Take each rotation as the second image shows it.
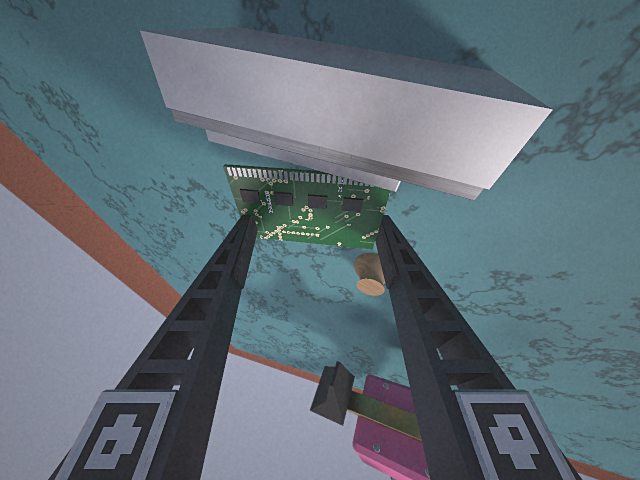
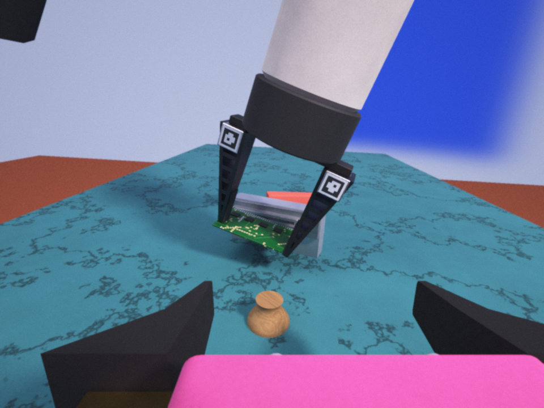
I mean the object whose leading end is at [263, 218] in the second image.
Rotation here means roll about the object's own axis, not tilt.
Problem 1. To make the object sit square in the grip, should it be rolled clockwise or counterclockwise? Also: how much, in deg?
Clockwise, 7°
